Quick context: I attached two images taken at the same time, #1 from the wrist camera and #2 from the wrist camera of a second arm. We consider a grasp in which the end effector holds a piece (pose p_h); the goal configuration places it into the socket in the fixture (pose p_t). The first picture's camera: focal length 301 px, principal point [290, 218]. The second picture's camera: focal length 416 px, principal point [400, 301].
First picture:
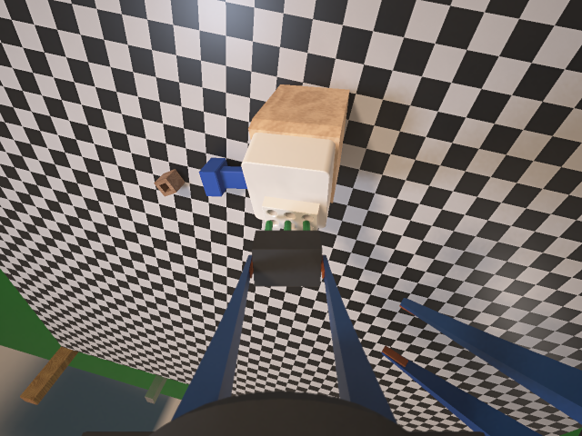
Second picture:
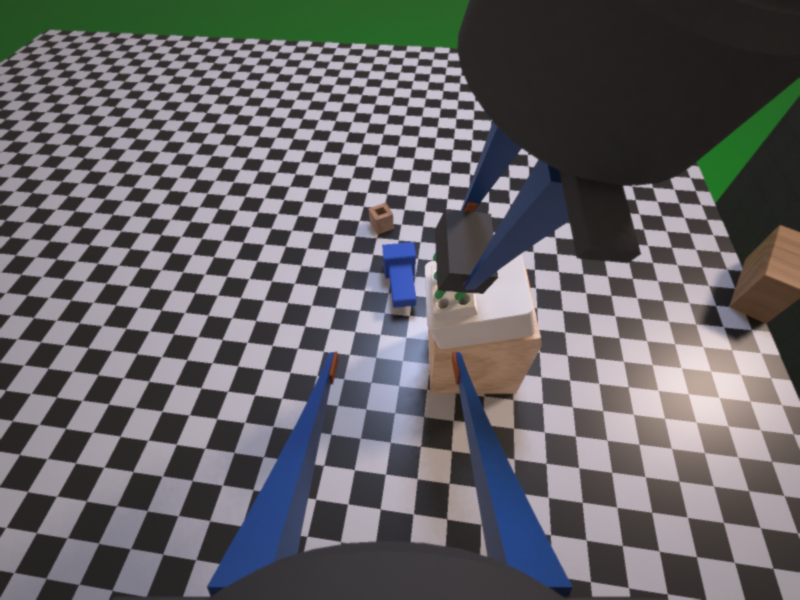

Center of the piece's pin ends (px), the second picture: [447, 277]
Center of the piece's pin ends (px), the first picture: [287, 231]
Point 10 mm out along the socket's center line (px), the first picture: [287, 233]
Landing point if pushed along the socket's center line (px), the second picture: [450, 285]
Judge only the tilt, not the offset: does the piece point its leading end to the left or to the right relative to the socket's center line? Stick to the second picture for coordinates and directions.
Left
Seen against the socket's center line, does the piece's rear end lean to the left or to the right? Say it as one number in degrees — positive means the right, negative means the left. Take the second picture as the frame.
25
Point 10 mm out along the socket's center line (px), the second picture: [447, 274]
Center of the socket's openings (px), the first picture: [290, 220]
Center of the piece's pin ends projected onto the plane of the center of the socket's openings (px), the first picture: [290, 221]
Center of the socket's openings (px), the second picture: [451, 284]
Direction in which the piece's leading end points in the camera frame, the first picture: [0.00, -0.46, 0.89]
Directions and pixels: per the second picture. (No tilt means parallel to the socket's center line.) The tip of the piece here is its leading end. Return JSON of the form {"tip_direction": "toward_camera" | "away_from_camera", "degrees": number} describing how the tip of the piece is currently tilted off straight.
{"tip_direction": "away_from_camera", "degrees": 20}
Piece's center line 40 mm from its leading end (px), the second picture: [471, 242]
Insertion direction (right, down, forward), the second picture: [0.31, 0.55, 0.78]
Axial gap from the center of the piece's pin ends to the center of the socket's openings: 7.7 mm
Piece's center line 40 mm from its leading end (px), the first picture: [287, 268]
